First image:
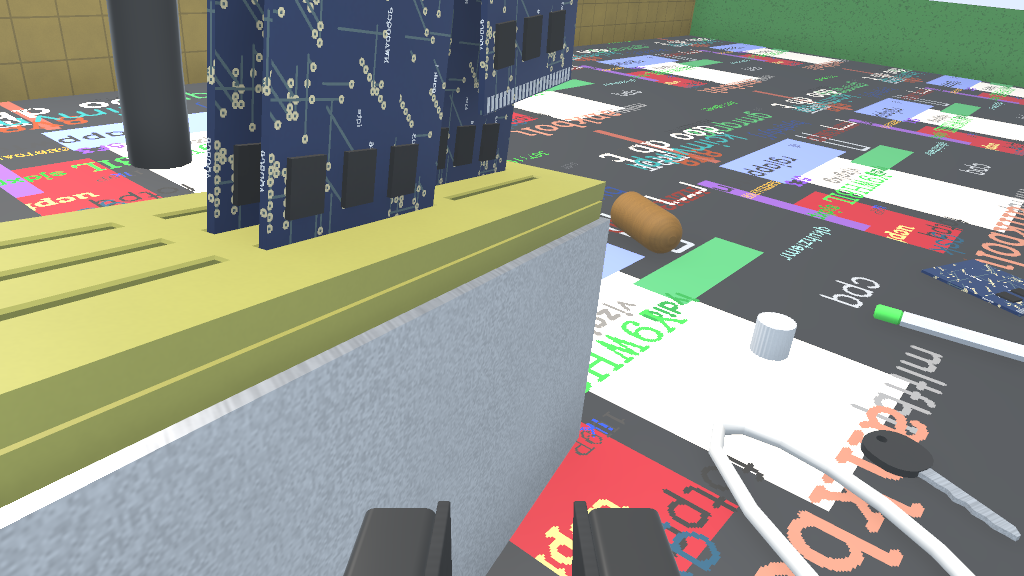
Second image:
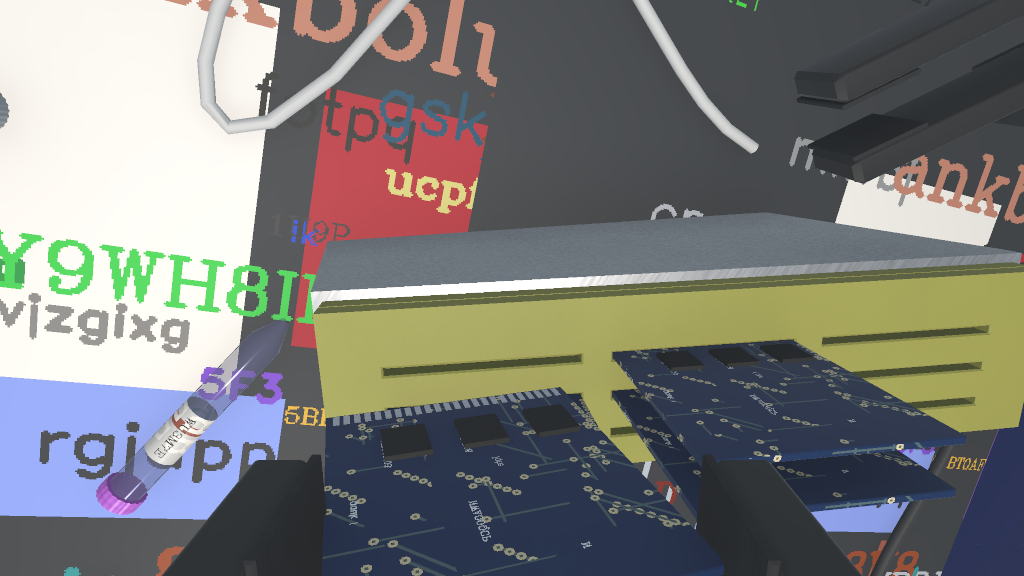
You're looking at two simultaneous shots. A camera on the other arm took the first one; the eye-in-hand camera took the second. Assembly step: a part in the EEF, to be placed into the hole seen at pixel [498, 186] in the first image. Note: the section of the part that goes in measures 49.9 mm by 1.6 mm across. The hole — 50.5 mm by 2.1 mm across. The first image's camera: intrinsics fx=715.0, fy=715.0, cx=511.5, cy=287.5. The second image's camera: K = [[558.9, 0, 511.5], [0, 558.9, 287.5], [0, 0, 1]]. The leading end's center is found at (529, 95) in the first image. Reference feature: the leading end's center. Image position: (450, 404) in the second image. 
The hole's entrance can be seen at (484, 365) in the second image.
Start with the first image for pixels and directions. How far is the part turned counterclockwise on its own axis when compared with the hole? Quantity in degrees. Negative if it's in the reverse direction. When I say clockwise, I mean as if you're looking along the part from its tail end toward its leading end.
-2
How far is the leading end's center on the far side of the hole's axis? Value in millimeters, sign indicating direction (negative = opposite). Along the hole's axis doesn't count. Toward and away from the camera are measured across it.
7.6
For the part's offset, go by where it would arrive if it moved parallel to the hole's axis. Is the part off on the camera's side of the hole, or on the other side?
the other side
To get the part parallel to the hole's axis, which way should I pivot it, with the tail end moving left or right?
right
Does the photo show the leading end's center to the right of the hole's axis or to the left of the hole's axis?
right
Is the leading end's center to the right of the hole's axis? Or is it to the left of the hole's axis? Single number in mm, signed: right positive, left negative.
4.7
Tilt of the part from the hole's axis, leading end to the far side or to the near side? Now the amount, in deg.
9° to the far side
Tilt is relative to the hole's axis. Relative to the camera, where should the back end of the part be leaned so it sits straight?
Away from the camera
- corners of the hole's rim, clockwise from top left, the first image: (445, 197), (533, 175), (540, 176), (453, 199)
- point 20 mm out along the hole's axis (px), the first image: (508, 107)
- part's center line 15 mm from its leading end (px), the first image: (532, 35)
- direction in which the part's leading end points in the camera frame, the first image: [-0.05, 0.88, 0.47]
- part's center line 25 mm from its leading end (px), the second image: (478, 467)
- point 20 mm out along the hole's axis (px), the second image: (491, 400)
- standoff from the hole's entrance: 22.9 mm
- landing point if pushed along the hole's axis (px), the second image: (448, 364)
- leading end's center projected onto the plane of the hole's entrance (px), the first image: (516, 183)
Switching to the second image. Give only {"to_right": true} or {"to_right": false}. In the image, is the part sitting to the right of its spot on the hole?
{"to_right": false}
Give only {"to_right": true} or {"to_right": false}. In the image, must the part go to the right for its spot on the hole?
{"to_right": true}
